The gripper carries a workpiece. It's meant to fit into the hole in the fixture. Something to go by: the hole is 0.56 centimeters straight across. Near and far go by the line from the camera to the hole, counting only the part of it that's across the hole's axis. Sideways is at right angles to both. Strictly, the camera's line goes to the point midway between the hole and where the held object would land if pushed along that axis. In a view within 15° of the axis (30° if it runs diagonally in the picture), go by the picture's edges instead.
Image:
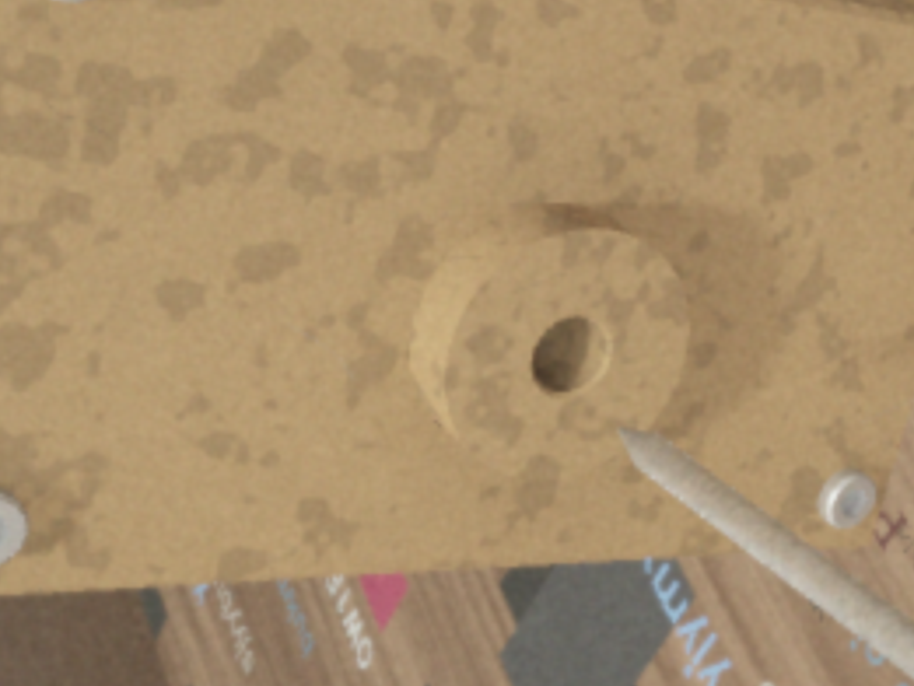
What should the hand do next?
Swing the workpiece's rear end 4° to the far side, pivoting on its tip. Shift the workpiece 2 mm toward the top of the picture and 2 mm to the near side. Then slide it straight in.
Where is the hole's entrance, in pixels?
(572, 357)
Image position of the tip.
(620, 429)
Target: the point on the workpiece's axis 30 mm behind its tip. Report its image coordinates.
(872, 618)
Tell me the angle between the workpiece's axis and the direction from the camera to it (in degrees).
37°
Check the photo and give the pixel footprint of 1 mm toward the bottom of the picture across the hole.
14.6
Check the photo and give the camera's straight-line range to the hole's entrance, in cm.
14.1 cm
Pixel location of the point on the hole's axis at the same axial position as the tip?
(617, 391)
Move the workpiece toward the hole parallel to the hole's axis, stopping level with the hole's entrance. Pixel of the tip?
(575, 394)
